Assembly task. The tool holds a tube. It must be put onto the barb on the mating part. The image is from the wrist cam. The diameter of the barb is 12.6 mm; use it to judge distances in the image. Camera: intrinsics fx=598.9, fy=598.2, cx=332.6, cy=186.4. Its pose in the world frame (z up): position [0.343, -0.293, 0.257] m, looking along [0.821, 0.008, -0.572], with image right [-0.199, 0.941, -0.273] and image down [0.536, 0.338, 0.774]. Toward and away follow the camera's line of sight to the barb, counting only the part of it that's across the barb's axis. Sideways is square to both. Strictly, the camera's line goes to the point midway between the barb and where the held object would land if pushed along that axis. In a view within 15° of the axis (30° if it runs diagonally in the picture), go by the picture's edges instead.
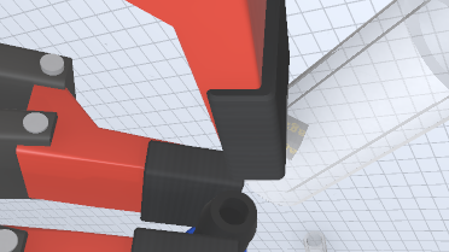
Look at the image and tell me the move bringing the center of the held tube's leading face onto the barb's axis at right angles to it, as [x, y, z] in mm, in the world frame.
[-0.3, -2.6, 2.8]
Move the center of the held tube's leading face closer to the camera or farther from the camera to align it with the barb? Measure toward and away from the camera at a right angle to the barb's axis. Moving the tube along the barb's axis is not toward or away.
closer
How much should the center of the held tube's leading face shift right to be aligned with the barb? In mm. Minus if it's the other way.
-2.5
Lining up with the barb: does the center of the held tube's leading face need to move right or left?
left
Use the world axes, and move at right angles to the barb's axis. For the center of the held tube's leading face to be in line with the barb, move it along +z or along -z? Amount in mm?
+z, 2.8 mm
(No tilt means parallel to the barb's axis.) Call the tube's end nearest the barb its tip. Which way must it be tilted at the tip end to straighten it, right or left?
right
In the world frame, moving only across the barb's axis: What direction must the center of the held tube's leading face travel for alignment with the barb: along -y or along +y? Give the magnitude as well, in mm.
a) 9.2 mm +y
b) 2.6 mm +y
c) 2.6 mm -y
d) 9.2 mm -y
c
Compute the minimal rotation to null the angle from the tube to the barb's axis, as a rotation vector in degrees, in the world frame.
[2, 6, 19]
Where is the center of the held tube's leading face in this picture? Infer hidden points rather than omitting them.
(275, 159)
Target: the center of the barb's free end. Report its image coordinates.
(234, 211)
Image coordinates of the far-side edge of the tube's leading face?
(290, 126)
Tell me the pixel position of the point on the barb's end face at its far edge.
(243, 193)
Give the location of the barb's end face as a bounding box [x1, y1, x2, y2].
[210, 190, 257, 233]
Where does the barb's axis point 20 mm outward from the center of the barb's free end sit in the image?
(256, 165)
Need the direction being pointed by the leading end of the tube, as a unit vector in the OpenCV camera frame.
[-0.64, 0.36, 0.68]
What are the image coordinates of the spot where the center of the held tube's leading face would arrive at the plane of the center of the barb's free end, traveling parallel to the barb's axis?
(250, 205)
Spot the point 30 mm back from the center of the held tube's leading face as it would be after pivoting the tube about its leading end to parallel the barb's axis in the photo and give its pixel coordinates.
(330, 58)
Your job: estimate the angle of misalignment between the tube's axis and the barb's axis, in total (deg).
20°
